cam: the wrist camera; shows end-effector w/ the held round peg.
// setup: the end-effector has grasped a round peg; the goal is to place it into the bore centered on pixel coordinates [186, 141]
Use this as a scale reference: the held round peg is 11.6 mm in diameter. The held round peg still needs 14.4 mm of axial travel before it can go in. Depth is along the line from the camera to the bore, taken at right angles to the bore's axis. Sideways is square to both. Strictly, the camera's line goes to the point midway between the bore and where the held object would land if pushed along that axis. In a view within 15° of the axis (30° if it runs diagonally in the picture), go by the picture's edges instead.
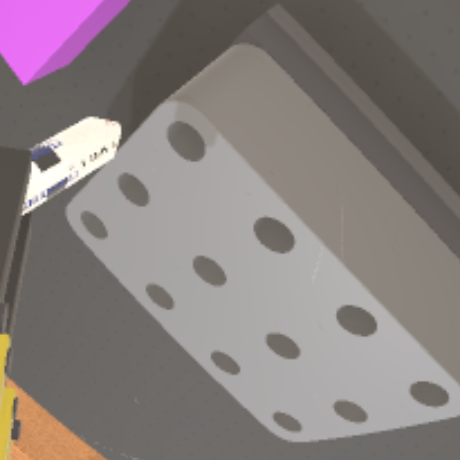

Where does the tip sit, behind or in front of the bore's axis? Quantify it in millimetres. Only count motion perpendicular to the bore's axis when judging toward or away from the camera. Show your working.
Tip at (115, 128), bore at (186, 141)
Gap along the axis ≈ 14.4 mm
Pushed straight in, it lands at (151, 101)
Its miss has a component of 0.5 px away from the viewer
Scale that way ≈ 2.4 px/mm
Offset = 0.5 / 2.4 = 0.2 mm
Answer: behind, 0.2 mm
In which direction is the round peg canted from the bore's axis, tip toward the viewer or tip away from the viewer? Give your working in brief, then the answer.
Tip at (115, 128)
20 mm back along its center line: (60, 161)
If it were straight, that would be at (60, 170)
The difference has a component of 5.3 px toward the viewer
At about 2.11 px/mm, that's 5.3 / 2.11 = 2.5 mm
Its rear end leans asin(2.5 / 20) = 7° that way, so its tip points away from the viewer
Answer: away
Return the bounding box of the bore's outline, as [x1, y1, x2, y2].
[167, 121, 205, 161]
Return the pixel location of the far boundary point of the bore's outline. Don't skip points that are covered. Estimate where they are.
(174, 150)
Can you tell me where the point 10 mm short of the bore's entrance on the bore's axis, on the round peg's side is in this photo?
(163, 161)
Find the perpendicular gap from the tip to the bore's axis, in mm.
14.2 mm
